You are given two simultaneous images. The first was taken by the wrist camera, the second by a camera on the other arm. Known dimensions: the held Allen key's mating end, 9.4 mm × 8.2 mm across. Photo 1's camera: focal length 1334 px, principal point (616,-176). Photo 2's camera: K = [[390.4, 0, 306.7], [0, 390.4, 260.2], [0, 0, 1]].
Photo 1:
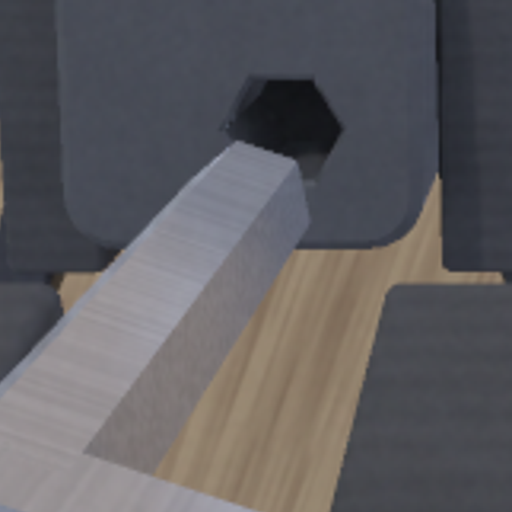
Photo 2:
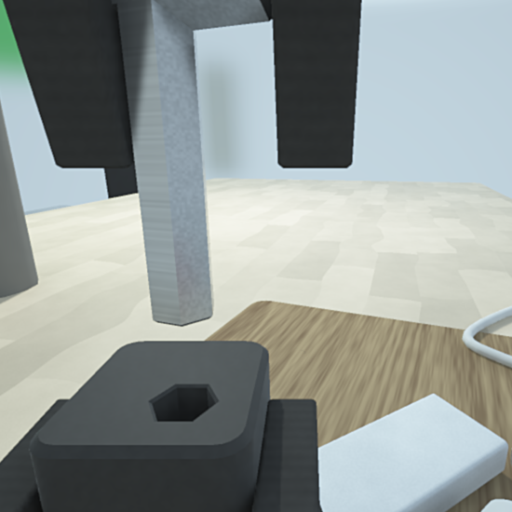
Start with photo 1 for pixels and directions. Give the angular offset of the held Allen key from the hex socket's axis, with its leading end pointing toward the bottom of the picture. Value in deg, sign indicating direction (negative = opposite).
0

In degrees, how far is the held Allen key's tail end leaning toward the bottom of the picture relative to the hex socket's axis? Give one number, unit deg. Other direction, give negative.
0

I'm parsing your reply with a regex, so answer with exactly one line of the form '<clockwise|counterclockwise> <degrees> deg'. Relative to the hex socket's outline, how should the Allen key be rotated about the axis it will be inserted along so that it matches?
counterclockwise 19 deg

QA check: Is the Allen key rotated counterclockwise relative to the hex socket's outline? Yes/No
No

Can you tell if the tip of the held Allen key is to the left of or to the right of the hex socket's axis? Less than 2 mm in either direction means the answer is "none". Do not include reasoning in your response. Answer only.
none
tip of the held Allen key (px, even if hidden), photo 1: (252,199)
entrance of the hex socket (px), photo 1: (282,131)
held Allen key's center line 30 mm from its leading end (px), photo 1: (89,409)
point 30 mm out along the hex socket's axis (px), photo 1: (158,281)
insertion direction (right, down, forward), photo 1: [0.01, -0.08, 1.00]
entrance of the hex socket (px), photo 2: (183,401)
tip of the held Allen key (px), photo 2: (185,315)
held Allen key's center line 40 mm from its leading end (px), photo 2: (158,6)
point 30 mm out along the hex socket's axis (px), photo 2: (165,211)
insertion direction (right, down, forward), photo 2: [0.00, 0.97, 0.26]
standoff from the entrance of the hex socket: 14.8 mm
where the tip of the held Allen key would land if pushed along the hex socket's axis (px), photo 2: (193,402)
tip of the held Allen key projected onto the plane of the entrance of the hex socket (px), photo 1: (301,135)

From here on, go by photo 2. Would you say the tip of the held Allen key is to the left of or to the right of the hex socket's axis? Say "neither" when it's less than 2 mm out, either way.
neither

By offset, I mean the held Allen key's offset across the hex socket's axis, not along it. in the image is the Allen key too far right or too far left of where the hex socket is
too far right
